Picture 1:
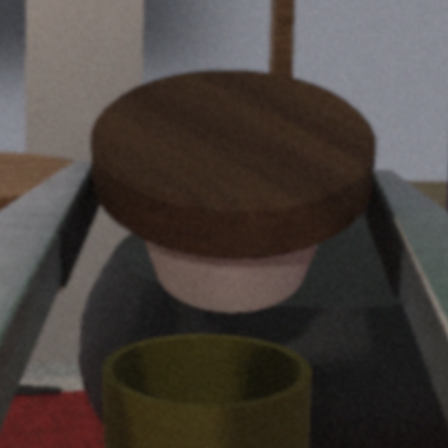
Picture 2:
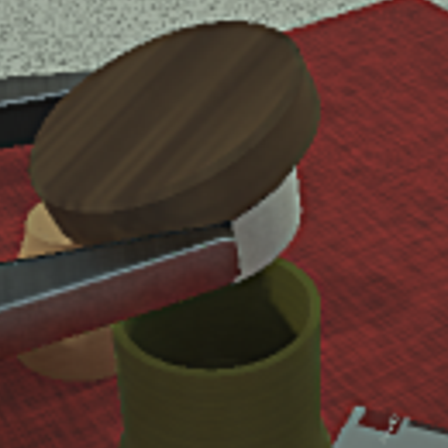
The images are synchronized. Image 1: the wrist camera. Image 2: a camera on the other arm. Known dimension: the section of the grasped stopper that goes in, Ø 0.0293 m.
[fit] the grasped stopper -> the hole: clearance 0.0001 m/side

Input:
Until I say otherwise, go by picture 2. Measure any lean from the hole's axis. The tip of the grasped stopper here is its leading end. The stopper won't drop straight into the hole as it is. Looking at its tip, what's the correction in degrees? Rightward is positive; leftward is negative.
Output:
-20°
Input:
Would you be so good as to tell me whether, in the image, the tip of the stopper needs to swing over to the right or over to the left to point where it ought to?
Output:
It needs to swing 20° over to the left.
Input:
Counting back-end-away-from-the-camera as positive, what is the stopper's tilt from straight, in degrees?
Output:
-3 degrees
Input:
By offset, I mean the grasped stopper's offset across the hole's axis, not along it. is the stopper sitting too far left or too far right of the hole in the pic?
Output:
too far right
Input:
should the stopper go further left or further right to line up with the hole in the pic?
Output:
further left
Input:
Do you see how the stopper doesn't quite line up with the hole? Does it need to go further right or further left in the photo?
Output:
It needs to go further left.
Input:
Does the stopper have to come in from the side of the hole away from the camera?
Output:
No
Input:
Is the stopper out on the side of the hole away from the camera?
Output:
No
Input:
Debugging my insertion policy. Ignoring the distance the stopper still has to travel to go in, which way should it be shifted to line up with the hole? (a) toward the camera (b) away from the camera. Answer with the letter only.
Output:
b
